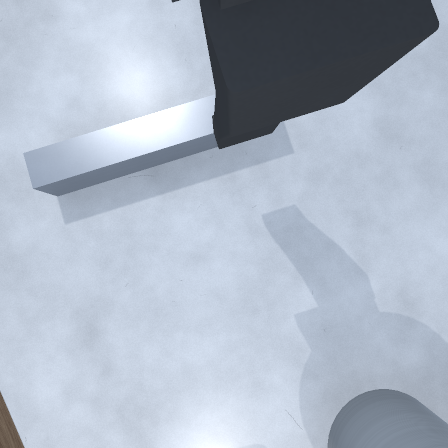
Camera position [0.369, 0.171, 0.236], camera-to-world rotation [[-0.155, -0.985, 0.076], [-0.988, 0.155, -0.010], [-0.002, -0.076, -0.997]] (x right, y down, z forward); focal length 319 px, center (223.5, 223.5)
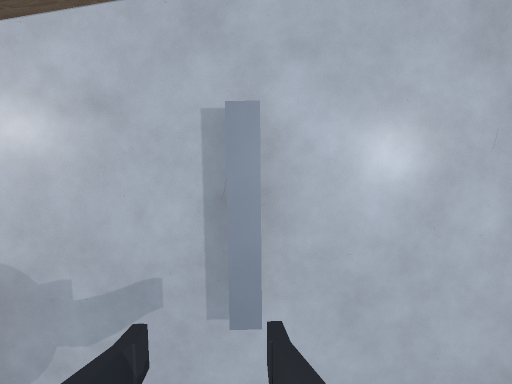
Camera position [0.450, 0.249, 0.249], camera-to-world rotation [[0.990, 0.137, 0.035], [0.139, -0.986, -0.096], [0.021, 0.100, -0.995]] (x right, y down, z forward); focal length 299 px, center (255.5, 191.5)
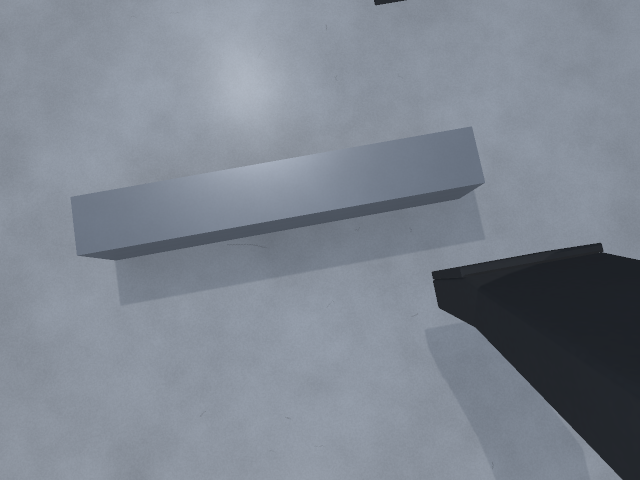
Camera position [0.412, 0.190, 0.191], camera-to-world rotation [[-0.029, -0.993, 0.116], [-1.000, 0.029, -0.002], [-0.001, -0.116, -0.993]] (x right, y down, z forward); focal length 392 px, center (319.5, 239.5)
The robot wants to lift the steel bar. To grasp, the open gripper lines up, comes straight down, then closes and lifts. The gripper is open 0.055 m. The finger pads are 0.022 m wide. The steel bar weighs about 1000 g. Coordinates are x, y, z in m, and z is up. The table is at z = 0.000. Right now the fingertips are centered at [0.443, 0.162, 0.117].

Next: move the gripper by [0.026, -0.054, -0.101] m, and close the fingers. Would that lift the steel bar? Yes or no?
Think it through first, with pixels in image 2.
Open fingertips: [214, 335] and [281, 334]
Their height above the table: 0.016 m
Way in: clear.
Between the pads: nothing. They close 0.003 m to the side of it.
Answer: No

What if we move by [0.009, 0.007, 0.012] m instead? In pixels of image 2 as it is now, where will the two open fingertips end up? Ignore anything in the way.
[162, 349] and [291, 346]

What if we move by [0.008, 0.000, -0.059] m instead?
[191, 292] and [274, 291]

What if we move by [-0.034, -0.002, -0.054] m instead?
[123, 290] and [209, 289]
